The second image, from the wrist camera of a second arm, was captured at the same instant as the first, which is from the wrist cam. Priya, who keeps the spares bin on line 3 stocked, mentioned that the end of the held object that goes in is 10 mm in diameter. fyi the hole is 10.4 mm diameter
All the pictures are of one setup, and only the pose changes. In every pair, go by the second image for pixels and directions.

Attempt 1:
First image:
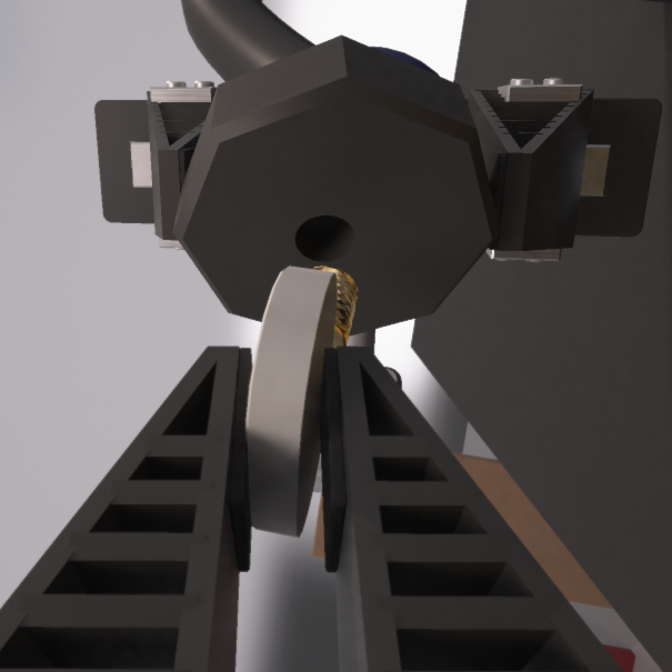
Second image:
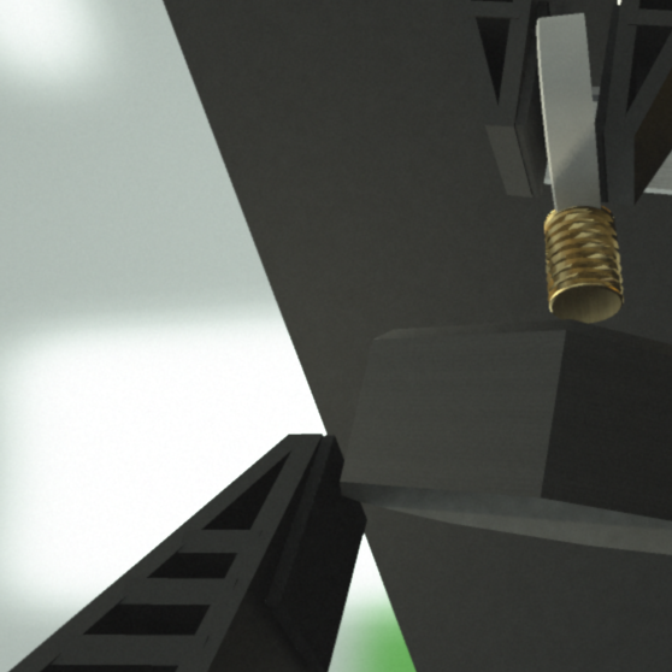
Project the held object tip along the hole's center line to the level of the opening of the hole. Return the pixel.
[572, 397]

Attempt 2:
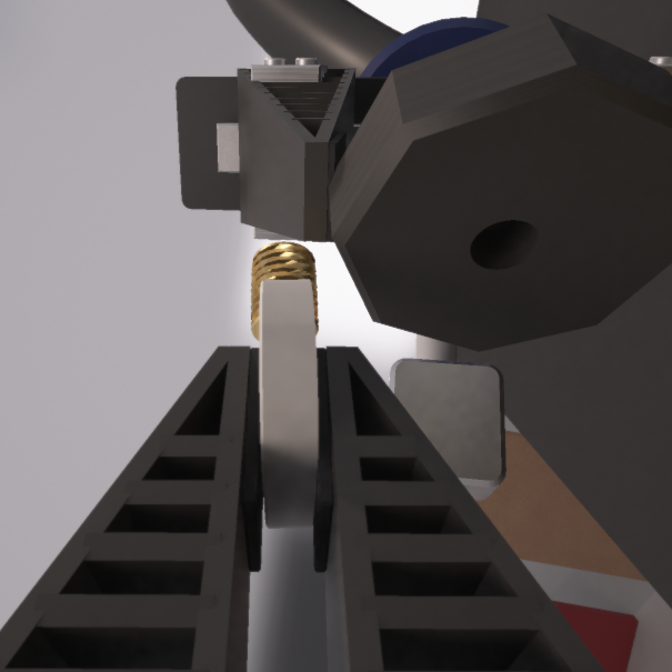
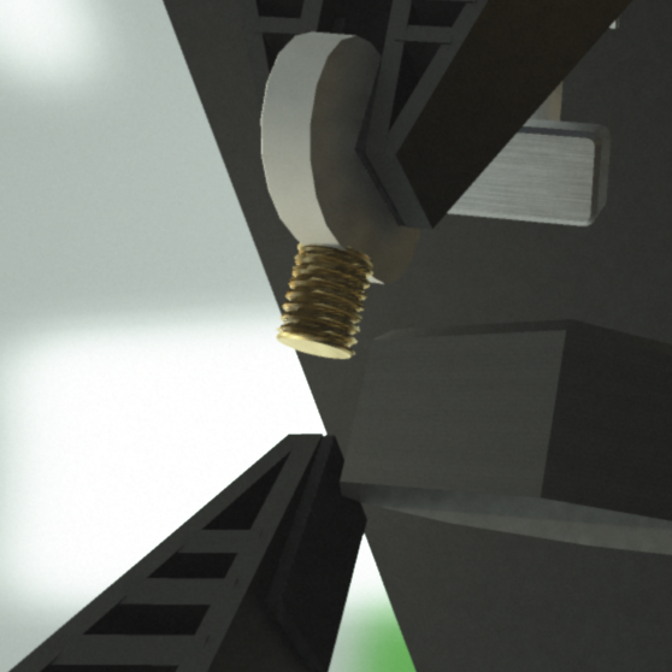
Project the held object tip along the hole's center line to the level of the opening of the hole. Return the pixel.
[310, 365]

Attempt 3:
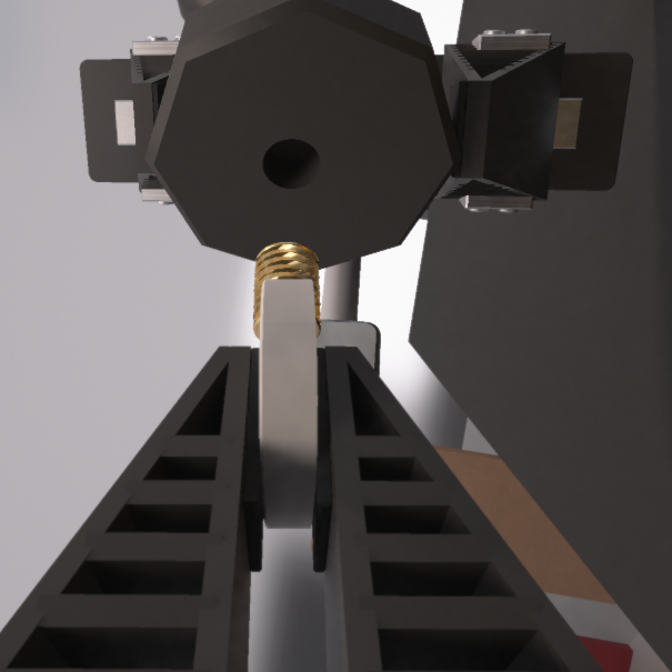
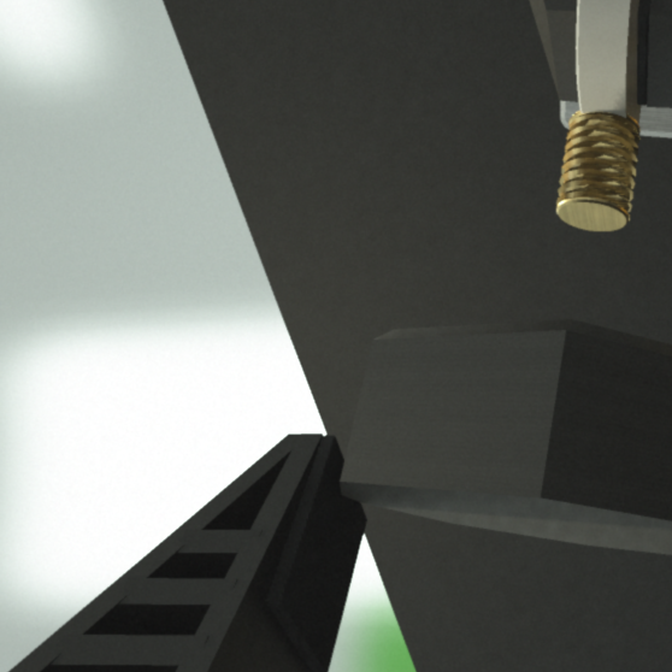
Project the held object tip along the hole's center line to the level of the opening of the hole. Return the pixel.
[565, 393]

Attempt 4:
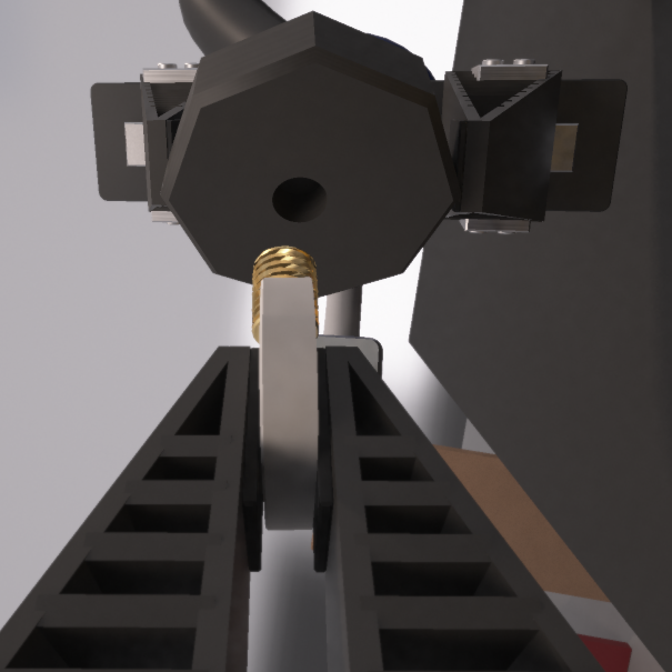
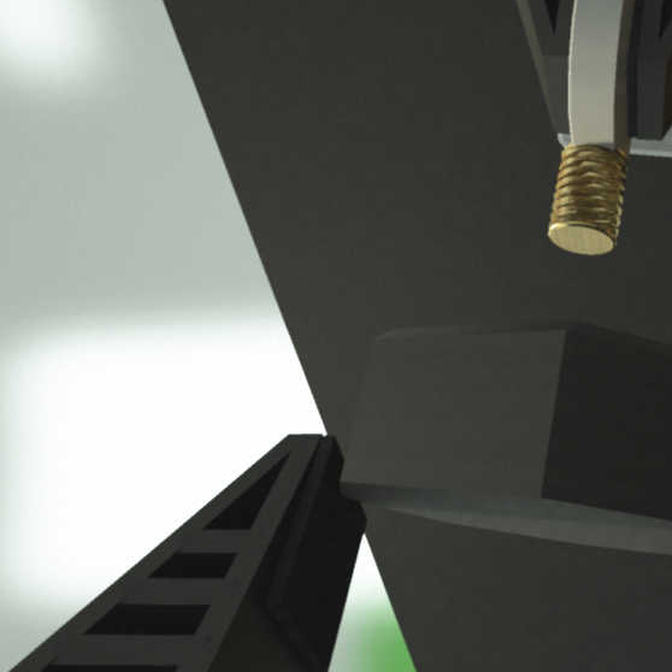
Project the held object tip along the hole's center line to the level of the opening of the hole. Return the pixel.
[556, 406]

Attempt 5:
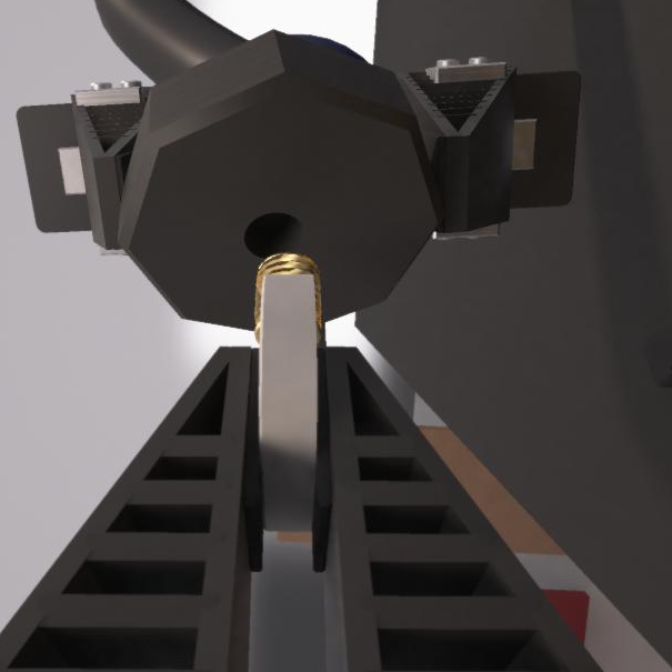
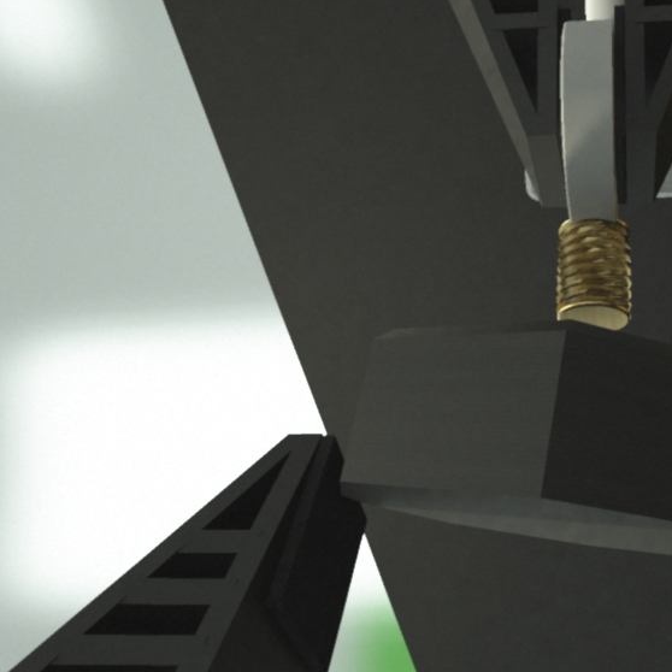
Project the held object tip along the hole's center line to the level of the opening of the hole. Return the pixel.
[581, 402]
